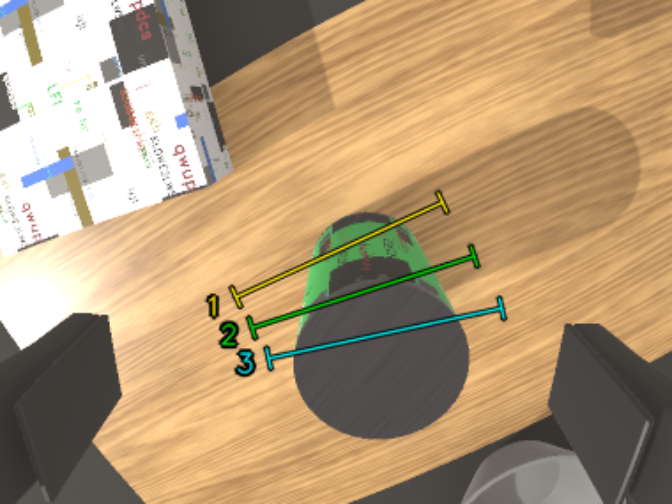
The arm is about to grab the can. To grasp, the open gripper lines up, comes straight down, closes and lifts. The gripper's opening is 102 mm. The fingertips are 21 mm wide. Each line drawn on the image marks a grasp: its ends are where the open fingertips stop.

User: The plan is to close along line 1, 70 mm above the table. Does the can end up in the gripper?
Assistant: No.
